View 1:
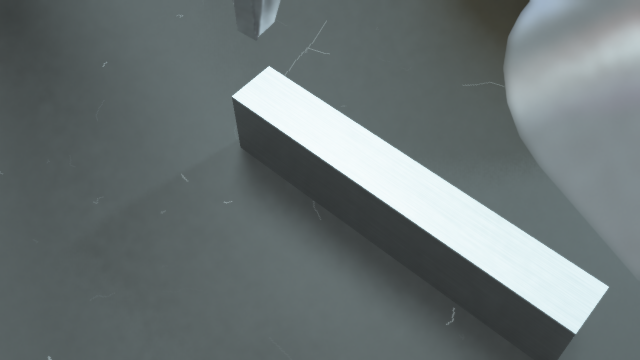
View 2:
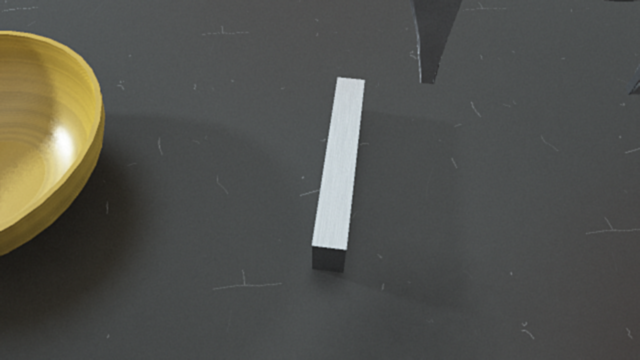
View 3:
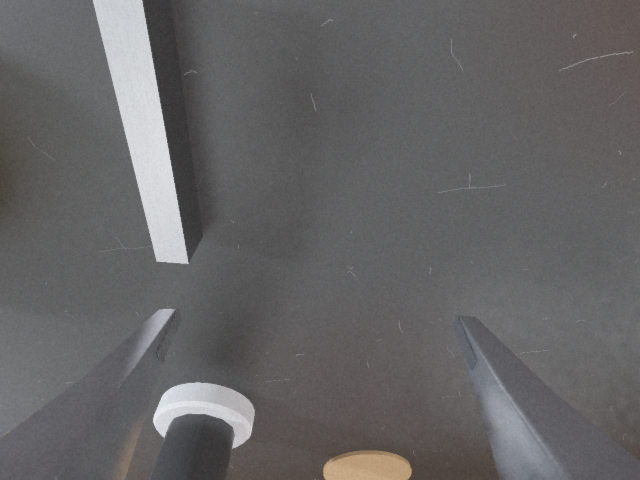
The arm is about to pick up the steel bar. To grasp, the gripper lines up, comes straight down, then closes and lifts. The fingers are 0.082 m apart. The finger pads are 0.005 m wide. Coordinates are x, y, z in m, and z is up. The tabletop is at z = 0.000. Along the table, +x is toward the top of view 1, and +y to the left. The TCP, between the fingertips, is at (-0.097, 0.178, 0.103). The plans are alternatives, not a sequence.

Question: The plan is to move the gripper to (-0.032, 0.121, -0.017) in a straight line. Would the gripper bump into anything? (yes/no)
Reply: yes

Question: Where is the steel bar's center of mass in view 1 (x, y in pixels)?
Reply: (399, 207)

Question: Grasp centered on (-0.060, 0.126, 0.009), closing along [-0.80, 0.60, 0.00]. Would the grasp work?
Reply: Yes.

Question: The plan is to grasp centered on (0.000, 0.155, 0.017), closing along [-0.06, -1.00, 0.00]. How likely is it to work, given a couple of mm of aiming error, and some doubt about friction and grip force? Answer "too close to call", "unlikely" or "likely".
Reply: unlikely

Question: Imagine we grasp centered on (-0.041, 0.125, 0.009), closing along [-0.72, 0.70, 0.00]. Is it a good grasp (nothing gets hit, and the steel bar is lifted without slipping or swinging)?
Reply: Yes.

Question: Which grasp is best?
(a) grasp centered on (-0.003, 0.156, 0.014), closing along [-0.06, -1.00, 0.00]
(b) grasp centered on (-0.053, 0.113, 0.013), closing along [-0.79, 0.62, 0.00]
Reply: (b)

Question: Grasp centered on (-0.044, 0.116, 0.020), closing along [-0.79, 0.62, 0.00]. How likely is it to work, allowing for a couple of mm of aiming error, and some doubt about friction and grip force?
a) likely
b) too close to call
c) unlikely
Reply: a

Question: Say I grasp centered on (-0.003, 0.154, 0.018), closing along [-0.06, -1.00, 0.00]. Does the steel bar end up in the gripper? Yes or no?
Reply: No

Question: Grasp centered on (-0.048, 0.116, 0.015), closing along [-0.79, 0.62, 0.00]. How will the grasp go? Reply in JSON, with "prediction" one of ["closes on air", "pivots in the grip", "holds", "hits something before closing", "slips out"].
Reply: {"prediction": "holds"}
